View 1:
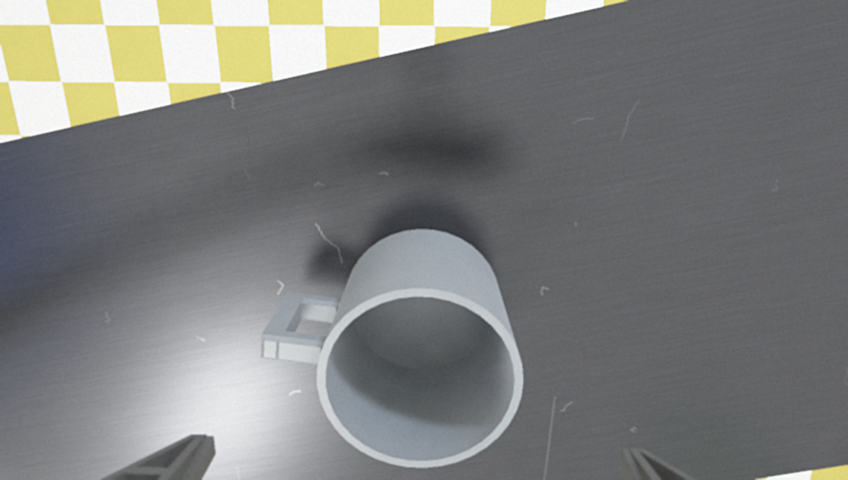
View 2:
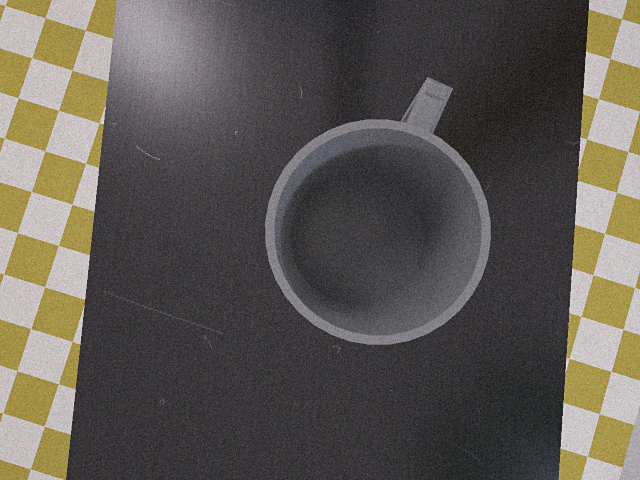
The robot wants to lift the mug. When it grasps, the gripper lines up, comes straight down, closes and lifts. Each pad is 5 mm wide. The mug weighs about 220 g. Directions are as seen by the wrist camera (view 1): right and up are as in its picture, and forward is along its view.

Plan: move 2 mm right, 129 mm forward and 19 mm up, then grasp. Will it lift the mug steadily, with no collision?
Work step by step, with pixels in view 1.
Open fingertips: [329, 295] and [521, 301]
Their height above the table: 50 mm
Way in: clear.
The fingers overlap it by 30 mm from their tips.
Width at the pads: 74 mm
Once gripped, the pads press on it about 20° from head-on.
Weight: about 220 g
Center of mass: [410, 329], 26 mm horizontally from the middle of where it's gripped
The pads can hold that.
Answer: Yes.

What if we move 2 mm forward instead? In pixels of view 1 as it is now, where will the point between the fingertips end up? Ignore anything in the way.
[417, 448]

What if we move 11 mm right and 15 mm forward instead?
[461, 427]

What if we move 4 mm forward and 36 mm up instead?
[417, 282]
